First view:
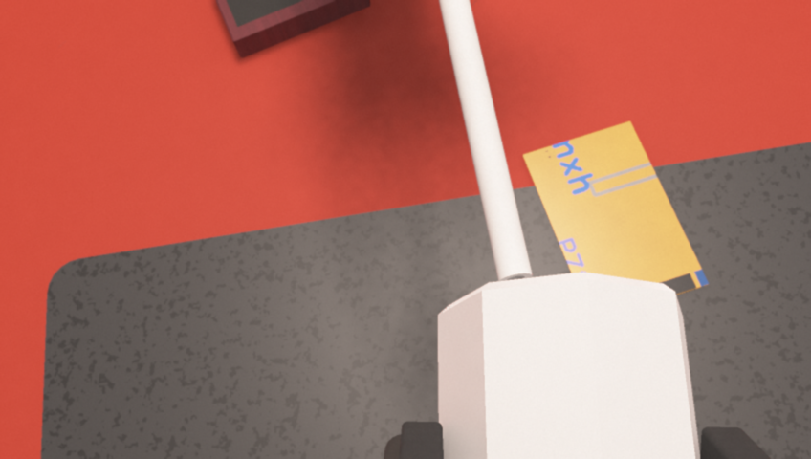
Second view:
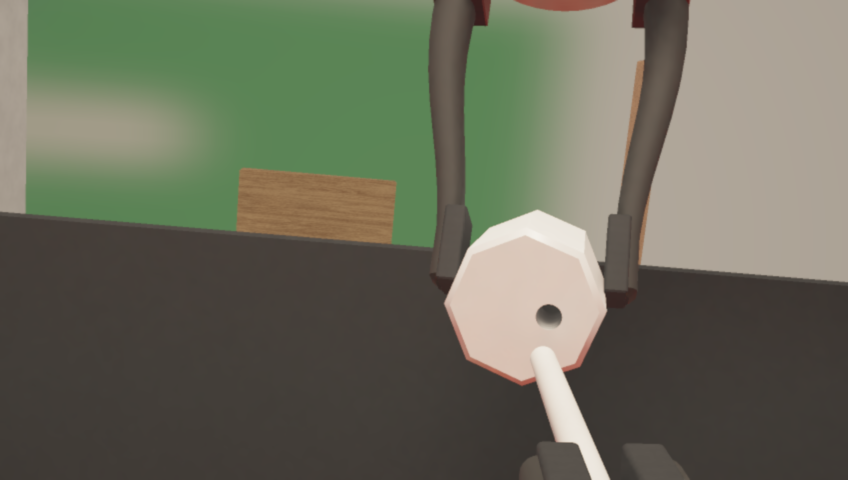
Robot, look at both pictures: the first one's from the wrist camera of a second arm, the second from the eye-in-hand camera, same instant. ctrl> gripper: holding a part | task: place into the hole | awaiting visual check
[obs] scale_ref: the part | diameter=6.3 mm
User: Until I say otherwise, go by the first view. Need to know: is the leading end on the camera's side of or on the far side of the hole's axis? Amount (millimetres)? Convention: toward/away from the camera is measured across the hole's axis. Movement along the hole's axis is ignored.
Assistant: 9 mm to the far side

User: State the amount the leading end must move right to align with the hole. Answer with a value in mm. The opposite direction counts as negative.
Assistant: 1
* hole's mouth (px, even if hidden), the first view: (520, 309)
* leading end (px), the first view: (515, 279)
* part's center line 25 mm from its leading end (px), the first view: (489, 159)
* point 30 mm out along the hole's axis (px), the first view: (512, 152)
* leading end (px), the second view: (542, 358)
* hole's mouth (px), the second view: (548, 317)
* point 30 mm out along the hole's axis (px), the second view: (542, 347)
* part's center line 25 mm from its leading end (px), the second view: (555, 391)
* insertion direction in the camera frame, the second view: [0.20, -0.13, 0.97]
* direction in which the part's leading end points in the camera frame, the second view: [0.03, -0.14, 0.99]
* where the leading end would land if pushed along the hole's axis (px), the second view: (544, 350)
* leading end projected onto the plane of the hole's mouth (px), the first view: (517, 321)

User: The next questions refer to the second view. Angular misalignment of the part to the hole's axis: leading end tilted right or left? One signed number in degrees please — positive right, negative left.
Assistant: -9

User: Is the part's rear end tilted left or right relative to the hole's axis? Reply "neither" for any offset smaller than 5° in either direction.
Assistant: right

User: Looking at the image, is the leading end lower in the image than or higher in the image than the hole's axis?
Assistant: lower

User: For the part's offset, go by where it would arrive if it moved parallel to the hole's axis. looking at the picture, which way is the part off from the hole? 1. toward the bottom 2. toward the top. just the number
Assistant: 1
